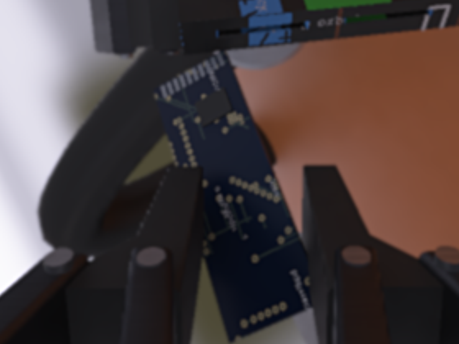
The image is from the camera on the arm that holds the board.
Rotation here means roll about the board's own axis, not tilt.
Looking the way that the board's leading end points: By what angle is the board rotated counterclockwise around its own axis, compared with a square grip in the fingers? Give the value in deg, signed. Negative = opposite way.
25

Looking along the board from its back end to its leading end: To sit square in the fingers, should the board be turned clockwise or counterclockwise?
clockwise

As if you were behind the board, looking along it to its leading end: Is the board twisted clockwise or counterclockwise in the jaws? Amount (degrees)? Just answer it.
25° counterclockwise
